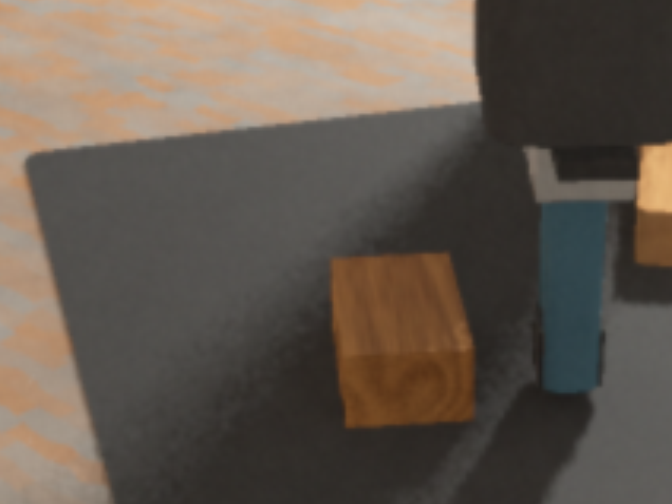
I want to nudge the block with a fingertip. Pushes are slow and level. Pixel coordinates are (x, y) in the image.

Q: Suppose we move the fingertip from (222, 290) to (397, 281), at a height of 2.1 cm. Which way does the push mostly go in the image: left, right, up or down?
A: right

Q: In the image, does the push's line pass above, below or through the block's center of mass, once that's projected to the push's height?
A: Above it

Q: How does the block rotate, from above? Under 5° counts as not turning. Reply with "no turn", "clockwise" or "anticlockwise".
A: clockwise
